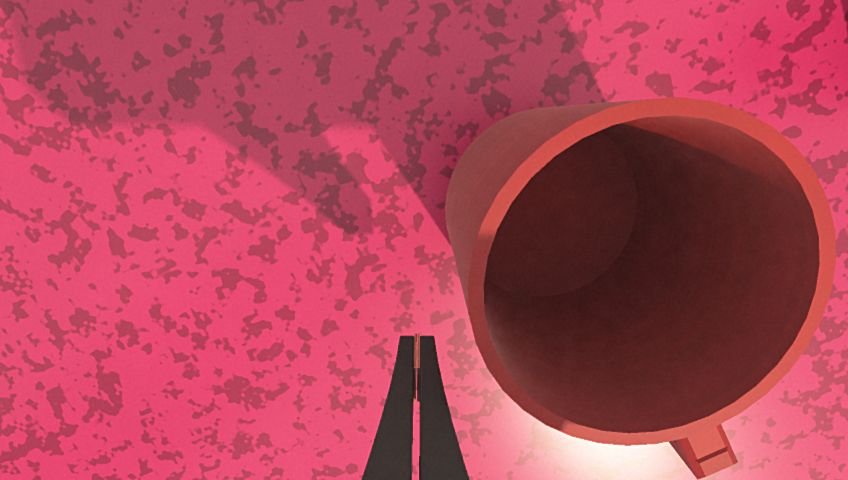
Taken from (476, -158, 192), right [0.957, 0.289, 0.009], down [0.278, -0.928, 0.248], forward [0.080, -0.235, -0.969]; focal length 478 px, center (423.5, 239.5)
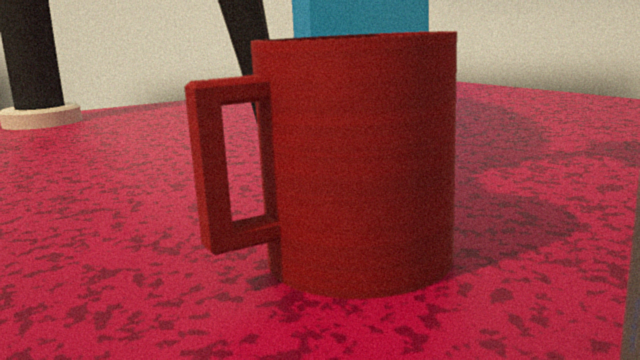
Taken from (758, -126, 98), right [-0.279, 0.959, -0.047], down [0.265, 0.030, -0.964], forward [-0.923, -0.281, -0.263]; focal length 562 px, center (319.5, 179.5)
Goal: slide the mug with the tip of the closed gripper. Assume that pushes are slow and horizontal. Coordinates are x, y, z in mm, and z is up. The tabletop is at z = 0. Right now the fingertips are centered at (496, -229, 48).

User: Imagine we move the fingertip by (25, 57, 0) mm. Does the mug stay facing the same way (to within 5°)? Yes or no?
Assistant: No

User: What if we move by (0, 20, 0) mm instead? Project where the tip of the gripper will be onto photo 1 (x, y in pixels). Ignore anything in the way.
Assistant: (434, 294)

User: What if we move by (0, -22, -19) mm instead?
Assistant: (400, 377)
